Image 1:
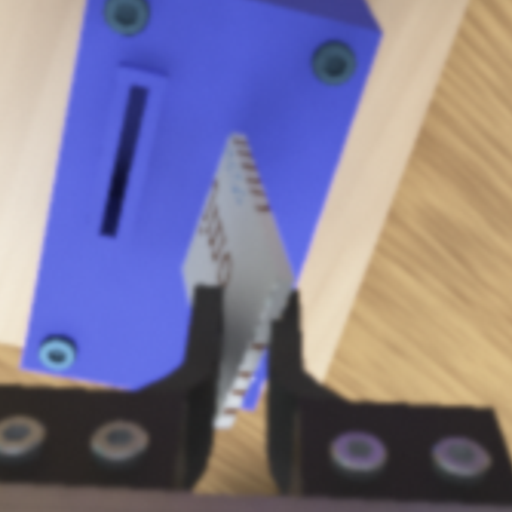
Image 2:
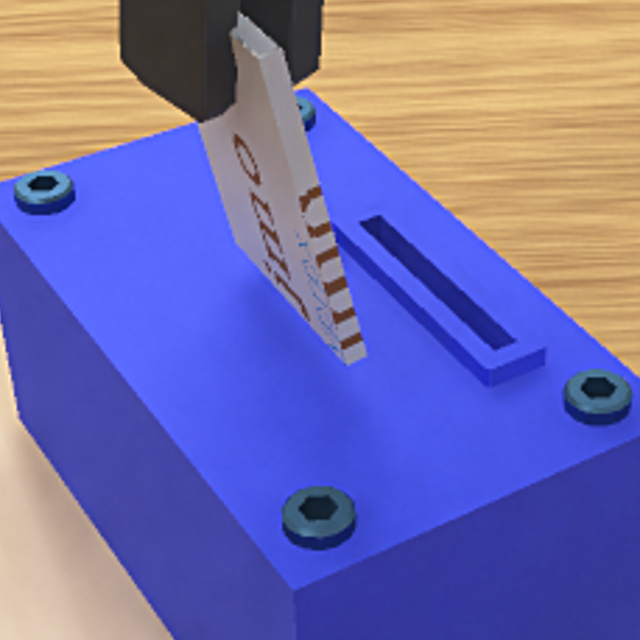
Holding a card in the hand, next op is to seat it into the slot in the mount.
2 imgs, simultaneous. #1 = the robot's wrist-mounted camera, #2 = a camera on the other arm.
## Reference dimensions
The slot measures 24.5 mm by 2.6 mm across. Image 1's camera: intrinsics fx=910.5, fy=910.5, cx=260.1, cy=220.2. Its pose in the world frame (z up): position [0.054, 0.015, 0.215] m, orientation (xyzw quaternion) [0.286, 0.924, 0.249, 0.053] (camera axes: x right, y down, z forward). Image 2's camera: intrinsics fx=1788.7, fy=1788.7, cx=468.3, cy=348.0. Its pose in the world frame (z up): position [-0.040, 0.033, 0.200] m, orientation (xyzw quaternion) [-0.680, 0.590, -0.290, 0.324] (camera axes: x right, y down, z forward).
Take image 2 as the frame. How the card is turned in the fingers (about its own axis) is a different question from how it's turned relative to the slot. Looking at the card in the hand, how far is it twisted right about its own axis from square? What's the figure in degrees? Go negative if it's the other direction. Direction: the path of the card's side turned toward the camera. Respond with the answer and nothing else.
-16

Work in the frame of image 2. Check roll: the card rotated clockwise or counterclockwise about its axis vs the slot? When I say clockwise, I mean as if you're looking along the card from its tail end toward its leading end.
clockwise

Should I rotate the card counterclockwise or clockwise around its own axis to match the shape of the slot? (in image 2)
counterclockwise

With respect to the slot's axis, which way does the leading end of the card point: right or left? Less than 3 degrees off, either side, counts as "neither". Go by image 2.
right

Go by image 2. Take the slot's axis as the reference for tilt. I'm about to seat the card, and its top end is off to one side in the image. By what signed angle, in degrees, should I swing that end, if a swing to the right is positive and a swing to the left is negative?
11°

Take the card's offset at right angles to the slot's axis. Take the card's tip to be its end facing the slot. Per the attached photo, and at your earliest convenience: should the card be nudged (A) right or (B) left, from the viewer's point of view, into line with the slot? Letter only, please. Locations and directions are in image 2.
A

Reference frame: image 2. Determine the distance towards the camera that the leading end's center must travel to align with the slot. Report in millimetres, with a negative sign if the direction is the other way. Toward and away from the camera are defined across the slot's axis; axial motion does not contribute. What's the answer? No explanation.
-4.8

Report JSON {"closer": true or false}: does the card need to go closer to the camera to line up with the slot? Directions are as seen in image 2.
{"closer": false}
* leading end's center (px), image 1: (211,204)
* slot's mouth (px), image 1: (123,164)
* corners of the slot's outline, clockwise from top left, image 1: (130,83), (149,87), (115,239), (98,235)
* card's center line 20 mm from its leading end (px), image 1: (235,293)
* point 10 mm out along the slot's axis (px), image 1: (116,197)
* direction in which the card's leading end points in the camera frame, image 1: [-0.19, -0.58, 0.79]
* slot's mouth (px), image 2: (434,279)
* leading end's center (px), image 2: (298,297)
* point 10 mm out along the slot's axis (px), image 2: (434,192)
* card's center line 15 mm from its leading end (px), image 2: (259,166)
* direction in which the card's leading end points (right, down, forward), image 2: [0.17, 0.75, 0.64]
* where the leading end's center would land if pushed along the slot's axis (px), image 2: (299,313)
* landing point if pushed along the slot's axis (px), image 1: (211,198)
